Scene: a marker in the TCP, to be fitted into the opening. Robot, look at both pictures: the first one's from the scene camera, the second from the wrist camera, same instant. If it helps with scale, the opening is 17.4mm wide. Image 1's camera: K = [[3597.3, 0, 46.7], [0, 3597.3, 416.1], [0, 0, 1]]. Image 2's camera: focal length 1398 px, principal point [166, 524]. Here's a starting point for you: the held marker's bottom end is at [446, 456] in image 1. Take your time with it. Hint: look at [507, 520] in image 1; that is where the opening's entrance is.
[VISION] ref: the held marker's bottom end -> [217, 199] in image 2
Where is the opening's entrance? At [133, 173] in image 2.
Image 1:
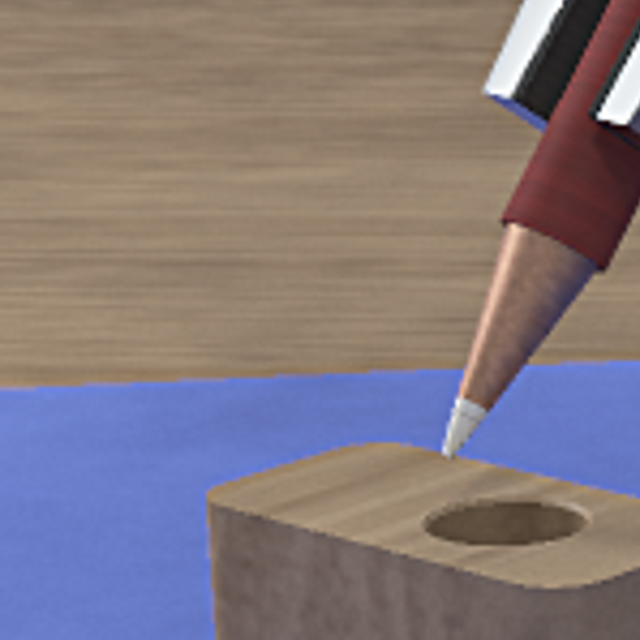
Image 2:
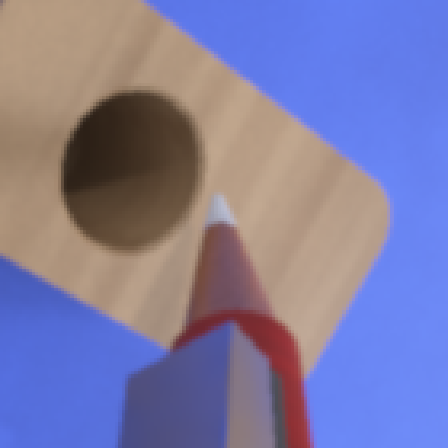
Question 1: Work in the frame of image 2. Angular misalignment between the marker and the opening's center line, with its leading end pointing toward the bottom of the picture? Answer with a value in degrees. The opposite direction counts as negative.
-32

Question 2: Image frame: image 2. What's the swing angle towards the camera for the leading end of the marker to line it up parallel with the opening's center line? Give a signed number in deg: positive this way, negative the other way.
15

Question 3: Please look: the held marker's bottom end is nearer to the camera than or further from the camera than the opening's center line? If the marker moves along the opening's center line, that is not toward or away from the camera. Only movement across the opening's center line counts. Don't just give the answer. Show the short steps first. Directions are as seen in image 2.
Image 2: leading end at [217, 199], opening at [133, 173]
Image 1: leading end at [446, 456], opening at [507, 520]
Let g be the gap along the axis, d the offset away from image 2's camera, and s the offset downward in image 2
s ≈ -0.7 mm
In image 2 it looks 9.4 mm out along the axis: 0.51 g + 0.86 d = 9.4
In image 1 it looks 7.2 mm out along the axis: 0.96 g + 0.17 d + 0.24 s = 7.2
Solving: g = 6.4 mm, d = 7.1 mm
Answer: Further

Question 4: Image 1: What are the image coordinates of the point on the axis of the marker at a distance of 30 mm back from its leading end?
[569, 212]

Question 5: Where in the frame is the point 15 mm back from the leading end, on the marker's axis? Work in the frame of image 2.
[226, 288]

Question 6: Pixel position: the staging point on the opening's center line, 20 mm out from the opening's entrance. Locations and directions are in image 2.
[230, 211]

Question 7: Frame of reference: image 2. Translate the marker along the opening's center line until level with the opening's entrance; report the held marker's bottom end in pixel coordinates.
[187, 187]

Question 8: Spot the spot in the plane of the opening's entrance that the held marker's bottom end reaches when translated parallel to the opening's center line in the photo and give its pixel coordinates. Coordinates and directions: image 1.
[449, 513]
